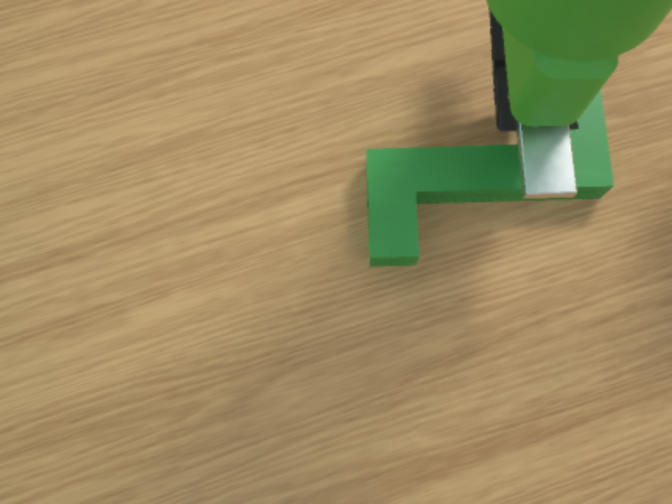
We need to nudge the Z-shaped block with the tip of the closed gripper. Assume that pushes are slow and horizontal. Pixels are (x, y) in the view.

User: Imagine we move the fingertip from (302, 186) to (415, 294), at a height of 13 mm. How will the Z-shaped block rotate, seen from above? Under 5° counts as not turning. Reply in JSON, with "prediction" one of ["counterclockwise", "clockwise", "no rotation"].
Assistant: {"prediction": "counterclockwise"}
